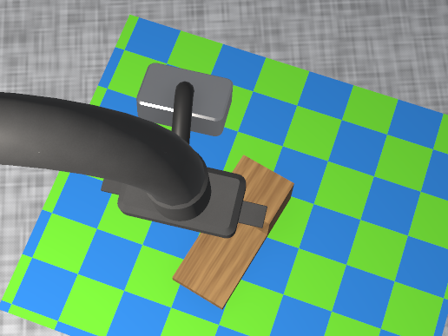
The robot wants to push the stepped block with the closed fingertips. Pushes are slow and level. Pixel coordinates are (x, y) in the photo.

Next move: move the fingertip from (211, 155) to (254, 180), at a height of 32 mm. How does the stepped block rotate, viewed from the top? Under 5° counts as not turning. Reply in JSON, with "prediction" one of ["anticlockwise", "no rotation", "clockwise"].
{"prediction": "clockwise"}
